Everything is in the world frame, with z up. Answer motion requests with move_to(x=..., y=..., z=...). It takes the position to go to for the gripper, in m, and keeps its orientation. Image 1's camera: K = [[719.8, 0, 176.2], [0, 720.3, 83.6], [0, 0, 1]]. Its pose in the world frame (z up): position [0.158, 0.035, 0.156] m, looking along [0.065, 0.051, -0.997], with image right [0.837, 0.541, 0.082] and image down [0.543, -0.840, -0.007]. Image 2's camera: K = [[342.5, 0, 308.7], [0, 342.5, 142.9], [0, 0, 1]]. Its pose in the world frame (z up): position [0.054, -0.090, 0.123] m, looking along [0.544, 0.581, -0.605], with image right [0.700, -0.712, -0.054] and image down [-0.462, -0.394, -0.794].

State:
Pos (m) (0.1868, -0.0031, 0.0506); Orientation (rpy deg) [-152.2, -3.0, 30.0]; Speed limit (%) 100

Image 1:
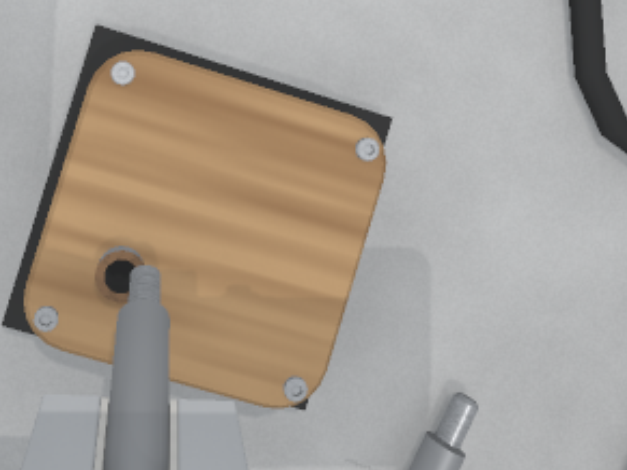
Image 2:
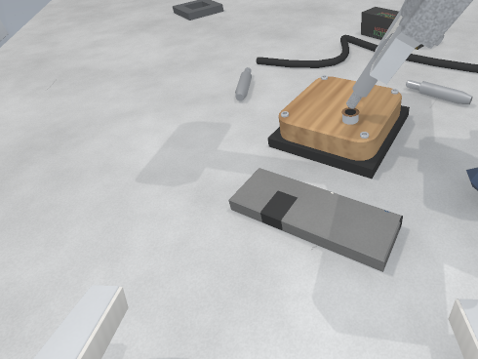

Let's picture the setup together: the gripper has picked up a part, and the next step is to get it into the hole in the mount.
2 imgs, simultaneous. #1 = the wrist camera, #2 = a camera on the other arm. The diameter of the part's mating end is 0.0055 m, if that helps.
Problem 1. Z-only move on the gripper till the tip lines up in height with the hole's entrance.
move_to(x=0.1868, y=-0.0031, z=0.0496)
